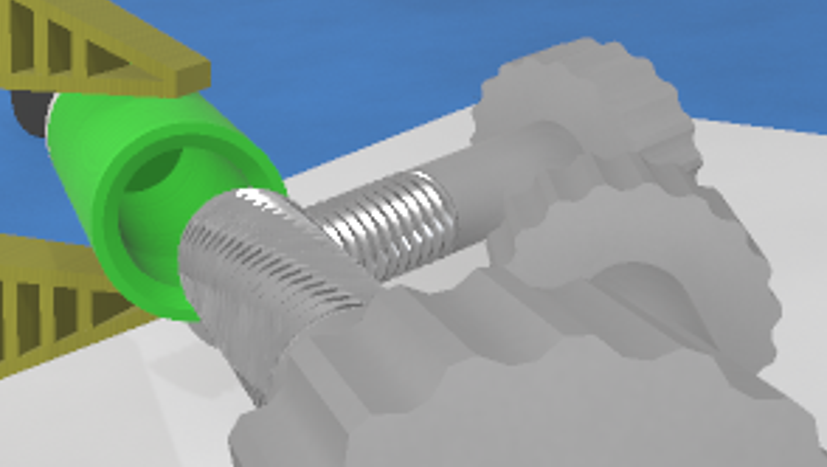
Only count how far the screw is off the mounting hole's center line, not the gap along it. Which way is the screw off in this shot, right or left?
It's off to the right.
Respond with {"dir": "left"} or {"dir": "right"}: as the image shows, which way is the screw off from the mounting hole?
{"dir": "right"}
